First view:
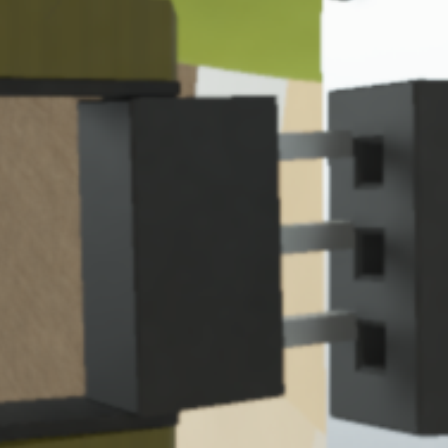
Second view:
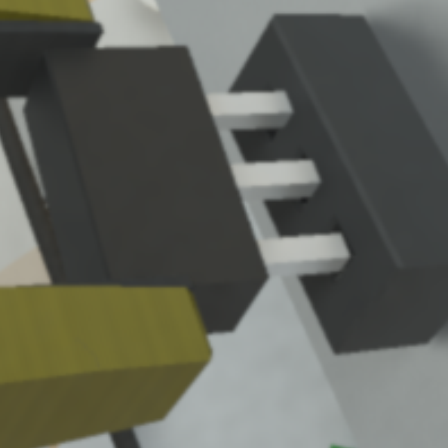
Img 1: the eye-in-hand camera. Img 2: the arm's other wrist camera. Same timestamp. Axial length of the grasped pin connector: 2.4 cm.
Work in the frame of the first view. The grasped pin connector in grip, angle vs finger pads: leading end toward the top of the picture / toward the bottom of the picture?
Up
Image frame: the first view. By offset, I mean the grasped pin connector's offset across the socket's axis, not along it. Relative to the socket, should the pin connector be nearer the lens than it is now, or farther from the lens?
Nearer
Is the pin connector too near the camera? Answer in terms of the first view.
No
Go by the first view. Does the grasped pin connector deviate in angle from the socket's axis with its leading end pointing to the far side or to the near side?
Far side
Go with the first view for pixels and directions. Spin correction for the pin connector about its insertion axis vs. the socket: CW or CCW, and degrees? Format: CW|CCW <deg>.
CCW 3
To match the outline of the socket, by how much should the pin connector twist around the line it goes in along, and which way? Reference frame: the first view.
Anticlockwise, 3°.
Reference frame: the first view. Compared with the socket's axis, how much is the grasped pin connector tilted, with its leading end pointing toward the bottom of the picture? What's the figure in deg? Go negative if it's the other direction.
-3
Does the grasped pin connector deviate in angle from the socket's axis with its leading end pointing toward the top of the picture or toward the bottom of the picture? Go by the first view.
Up
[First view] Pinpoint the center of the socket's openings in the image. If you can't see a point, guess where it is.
(369, 254)
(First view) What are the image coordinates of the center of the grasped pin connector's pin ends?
(345, 234)
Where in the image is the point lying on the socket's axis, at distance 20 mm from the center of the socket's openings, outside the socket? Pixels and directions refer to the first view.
(163, 257)
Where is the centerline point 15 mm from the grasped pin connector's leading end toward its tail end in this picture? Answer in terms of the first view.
(203, 246)
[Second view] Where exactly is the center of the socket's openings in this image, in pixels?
(299, 179)
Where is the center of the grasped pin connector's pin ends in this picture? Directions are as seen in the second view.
(311, 178)
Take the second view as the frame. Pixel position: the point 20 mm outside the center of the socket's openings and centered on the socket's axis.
(110, 190)
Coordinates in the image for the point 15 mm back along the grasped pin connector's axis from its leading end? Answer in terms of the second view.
(161, 187)
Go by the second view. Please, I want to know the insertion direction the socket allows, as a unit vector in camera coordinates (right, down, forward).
[0.90, -0.01, 0.44]
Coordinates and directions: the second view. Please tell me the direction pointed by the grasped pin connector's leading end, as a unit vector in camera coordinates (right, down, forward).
[0.94, -0.02, 0.35]
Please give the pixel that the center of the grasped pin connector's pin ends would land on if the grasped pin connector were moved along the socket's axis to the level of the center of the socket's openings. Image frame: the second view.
(318, 178)
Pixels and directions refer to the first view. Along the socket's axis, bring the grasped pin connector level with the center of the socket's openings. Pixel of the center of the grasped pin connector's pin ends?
(353, 234)
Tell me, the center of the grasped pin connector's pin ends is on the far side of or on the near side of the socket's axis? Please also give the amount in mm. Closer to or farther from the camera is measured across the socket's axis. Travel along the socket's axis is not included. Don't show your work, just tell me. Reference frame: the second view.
3.0 mm to the near side
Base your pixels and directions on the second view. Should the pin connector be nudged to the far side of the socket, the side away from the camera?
Yes
